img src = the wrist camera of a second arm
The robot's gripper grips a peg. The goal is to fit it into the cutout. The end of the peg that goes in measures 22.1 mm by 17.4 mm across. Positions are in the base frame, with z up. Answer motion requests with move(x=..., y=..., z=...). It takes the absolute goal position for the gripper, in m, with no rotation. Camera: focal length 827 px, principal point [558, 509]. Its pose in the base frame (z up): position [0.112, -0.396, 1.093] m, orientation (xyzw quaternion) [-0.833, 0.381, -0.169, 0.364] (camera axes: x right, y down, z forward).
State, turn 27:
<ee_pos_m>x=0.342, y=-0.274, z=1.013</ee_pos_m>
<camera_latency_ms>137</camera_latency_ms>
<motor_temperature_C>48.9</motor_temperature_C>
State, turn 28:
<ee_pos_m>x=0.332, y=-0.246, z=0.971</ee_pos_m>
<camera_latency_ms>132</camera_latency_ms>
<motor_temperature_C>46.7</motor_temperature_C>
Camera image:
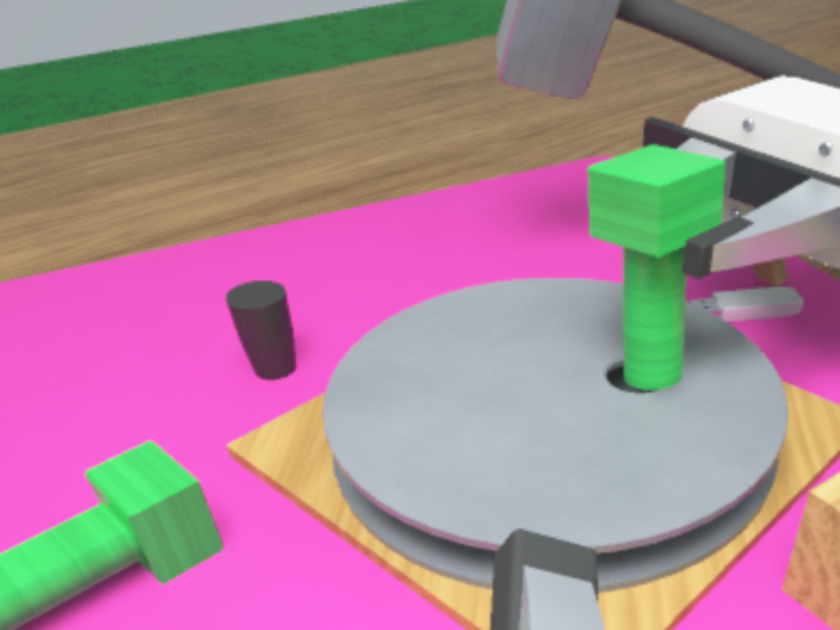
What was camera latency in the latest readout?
132 ms
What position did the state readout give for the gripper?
x=0.332, y=-0.246, z=0.971
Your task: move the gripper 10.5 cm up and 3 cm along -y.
move(x=0.332, y=-0.276, z=1.076)
